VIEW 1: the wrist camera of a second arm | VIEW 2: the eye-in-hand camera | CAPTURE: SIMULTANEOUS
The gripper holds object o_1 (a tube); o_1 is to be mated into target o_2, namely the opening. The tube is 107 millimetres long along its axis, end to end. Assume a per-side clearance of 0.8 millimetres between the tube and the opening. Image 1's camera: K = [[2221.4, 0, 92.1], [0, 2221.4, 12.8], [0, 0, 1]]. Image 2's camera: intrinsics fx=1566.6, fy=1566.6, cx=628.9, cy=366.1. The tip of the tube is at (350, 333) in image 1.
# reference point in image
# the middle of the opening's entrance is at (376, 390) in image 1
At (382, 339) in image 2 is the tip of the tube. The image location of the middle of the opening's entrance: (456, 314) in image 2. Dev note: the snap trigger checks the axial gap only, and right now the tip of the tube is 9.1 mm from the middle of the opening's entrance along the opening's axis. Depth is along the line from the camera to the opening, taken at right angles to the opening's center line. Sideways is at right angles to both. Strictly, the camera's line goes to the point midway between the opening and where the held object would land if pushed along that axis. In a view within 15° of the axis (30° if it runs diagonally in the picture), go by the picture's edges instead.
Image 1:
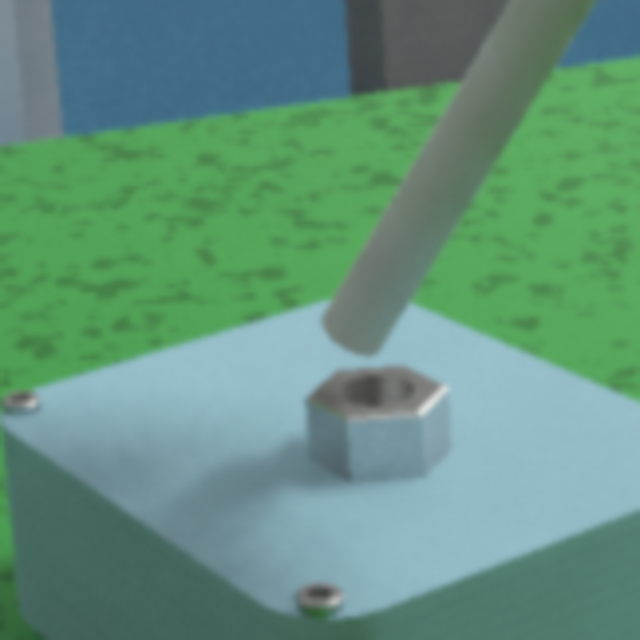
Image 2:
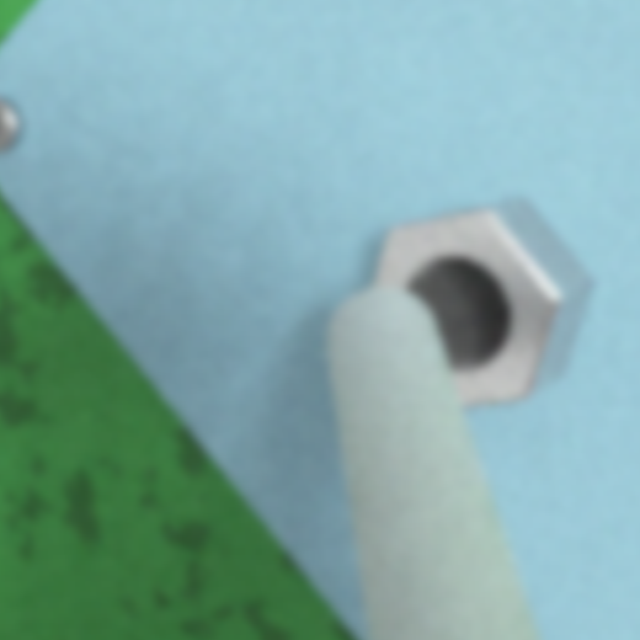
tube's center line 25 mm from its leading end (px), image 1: (432, 199)
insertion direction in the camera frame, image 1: [0.09, 0.97, 0.23]
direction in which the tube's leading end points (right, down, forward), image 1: [-0.40, 0.80, 0.44]
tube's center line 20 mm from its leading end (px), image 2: (403, 428)
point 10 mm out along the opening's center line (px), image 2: (408, 335)
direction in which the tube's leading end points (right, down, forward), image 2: [-0.22, -0.36, 0.91]
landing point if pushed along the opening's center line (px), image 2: (426, 320)
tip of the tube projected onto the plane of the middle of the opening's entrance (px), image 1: (354, 392)
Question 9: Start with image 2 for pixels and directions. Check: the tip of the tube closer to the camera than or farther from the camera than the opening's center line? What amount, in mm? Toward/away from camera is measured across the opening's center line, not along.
3.1 mm farther
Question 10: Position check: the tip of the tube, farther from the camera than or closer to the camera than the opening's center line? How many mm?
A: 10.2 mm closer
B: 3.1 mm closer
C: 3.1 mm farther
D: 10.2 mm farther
C
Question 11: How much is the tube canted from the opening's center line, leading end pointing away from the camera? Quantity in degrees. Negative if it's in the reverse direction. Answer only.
25.6
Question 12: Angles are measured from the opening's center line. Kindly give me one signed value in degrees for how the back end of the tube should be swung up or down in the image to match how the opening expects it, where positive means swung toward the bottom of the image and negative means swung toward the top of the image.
-20.3°
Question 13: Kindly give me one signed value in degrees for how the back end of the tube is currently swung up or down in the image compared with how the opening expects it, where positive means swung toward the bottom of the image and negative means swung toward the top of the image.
+20.3°
